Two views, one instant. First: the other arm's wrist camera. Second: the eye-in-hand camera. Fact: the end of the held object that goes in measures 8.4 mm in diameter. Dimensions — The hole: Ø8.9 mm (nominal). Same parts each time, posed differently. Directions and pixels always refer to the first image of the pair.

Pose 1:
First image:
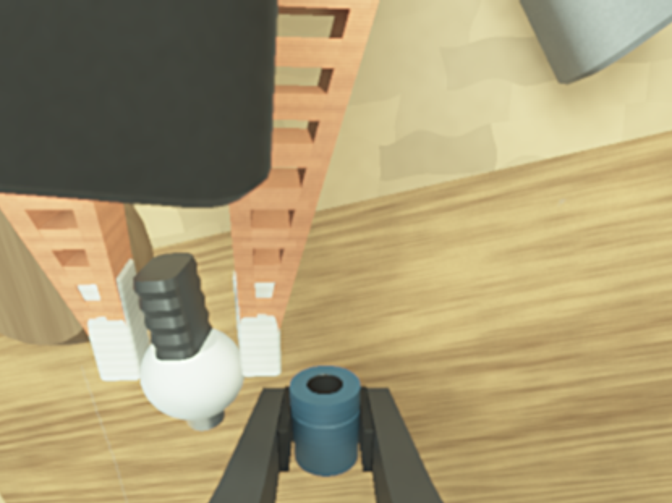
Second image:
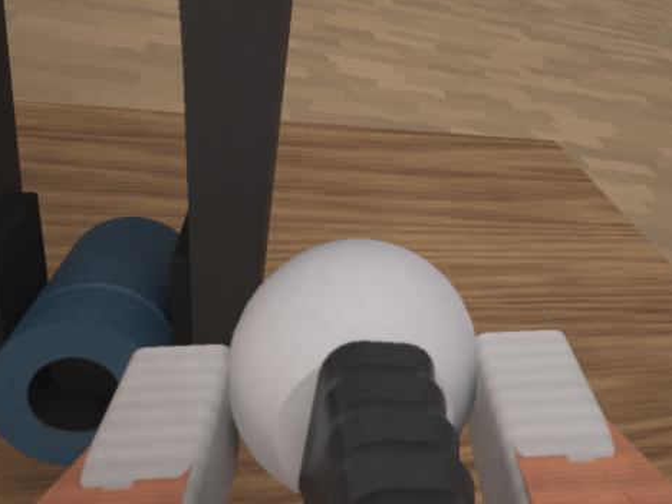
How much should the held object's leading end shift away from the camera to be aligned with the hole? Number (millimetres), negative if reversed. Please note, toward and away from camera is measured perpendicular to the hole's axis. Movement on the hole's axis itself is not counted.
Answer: +9.7
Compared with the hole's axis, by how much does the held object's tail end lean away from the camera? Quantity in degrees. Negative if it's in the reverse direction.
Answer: 0
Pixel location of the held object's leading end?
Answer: x=206, y=419
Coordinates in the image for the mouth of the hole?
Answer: x=324, y=384

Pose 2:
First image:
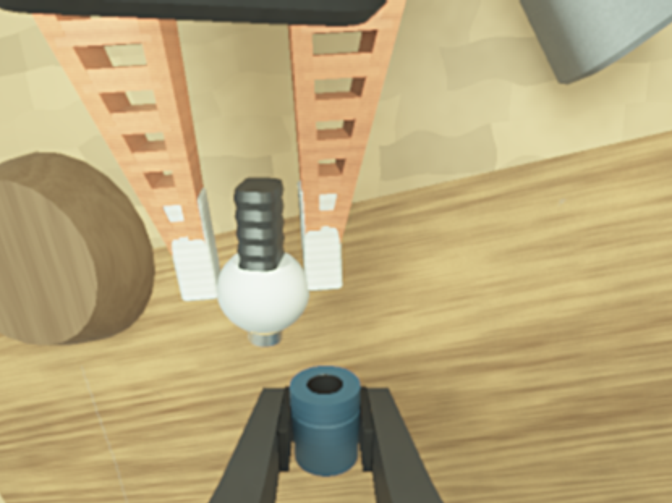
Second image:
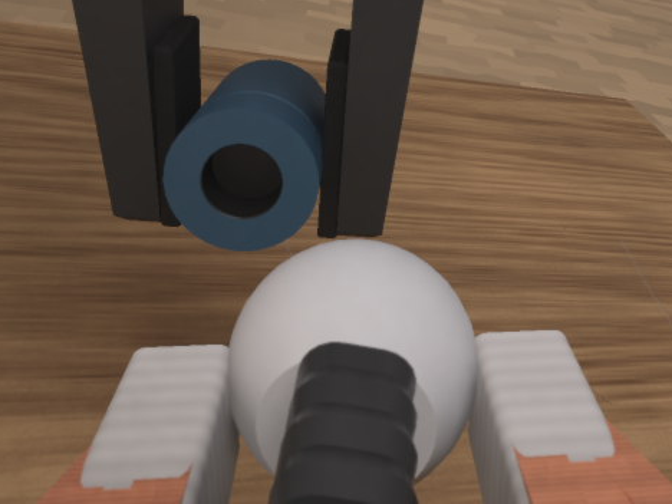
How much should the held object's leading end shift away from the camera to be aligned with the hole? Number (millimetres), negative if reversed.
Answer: -6.9
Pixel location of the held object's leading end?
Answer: x=265, y=338
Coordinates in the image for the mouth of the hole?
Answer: x=324, y=384

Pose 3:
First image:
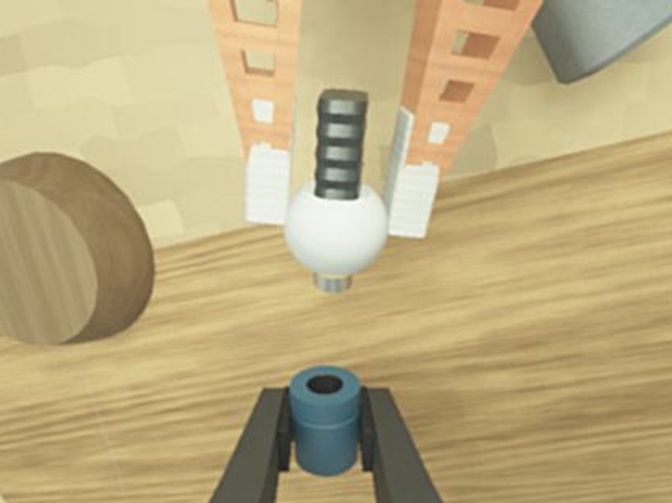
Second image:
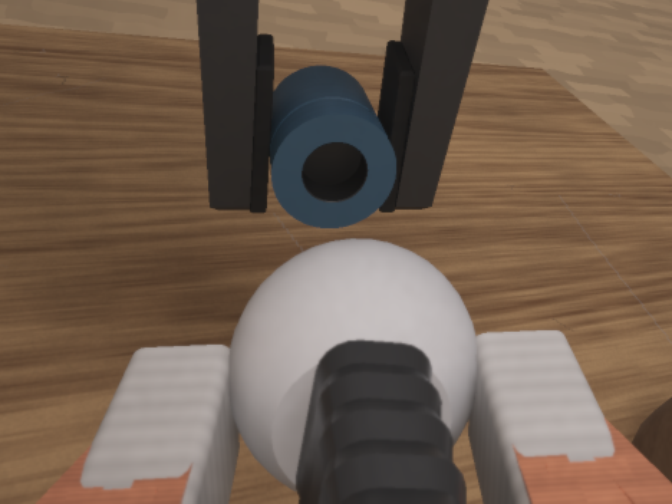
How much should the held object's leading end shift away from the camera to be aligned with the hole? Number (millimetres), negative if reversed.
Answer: -0.2
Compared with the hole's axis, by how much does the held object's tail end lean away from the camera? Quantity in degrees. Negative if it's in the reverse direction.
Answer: -3
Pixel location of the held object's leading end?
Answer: x=332, y=284
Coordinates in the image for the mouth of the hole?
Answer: x=324, y=384

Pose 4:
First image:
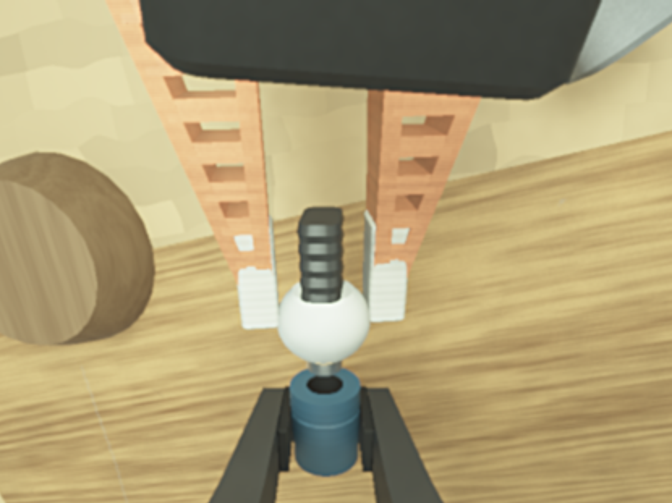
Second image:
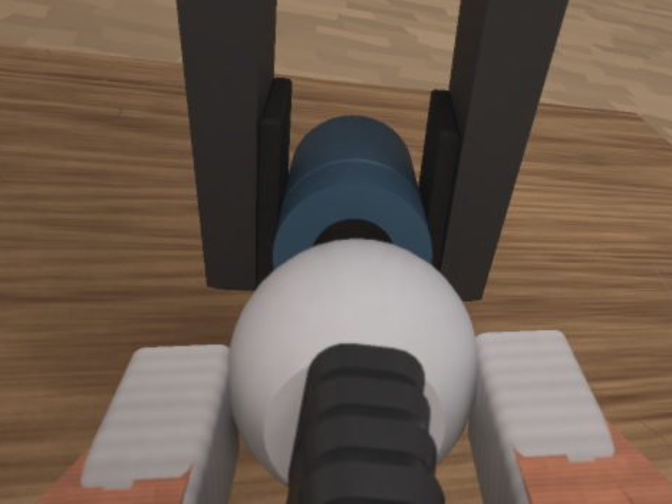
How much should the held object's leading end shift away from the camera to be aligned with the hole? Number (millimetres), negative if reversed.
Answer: 0.0
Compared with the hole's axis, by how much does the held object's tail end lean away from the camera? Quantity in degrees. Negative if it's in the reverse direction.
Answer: 0
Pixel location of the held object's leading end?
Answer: x=324, y=367
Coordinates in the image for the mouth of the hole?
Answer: x=324, y=384

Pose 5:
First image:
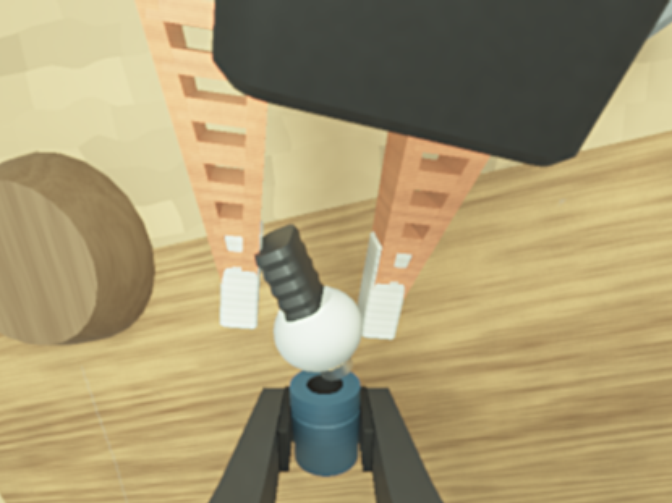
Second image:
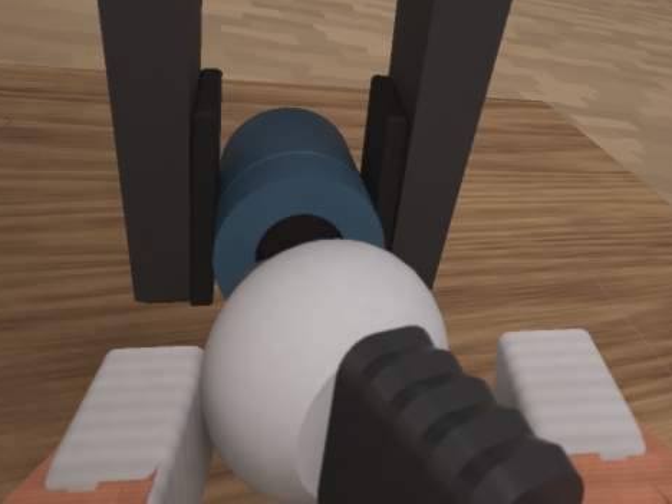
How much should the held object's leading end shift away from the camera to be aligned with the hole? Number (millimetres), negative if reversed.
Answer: -3.1
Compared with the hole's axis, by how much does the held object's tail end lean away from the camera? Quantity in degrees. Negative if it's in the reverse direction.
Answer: -2
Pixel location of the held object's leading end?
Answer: x=338, y=369
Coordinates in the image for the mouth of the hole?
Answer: x=324, y=384
